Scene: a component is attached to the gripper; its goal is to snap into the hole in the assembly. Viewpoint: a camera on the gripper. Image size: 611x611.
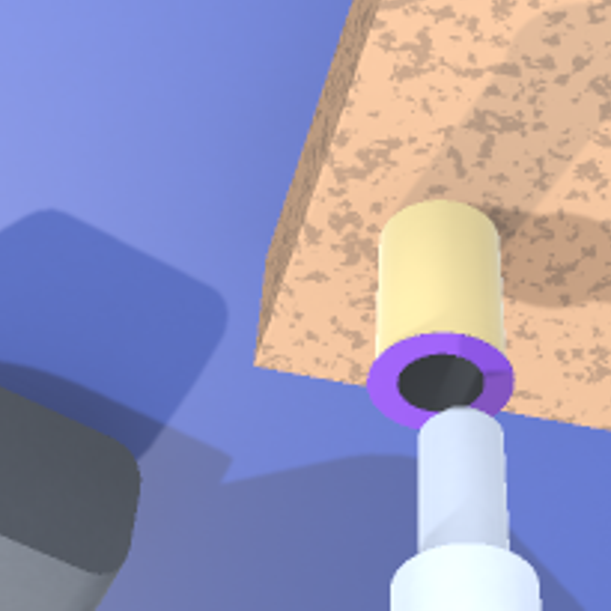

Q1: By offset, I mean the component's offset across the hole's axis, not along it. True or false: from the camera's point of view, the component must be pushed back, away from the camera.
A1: False
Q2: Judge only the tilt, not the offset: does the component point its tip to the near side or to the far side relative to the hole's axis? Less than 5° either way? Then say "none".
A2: none
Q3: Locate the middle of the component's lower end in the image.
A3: x=460, y=425
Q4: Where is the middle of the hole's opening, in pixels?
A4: x=441, y=382
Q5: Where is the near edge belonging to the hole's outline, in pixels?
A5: x=440, y=353
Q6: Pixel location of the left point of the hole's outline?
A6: x=397, y=383
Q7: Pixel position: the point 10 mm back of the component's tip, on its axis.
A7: x=464, y=572
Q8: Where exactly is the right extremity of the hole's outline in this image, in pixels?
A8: x=484, y=381
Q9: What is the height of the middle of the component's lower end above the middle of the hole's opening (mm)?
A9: 2.5 mm
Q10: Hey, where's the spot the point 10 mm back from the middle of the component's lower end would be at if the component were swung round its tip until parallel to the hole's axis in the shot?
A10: x=464, y=572
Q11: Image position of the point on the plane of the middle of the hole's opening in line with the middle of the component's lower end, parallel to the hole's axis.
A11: x=460, y=392
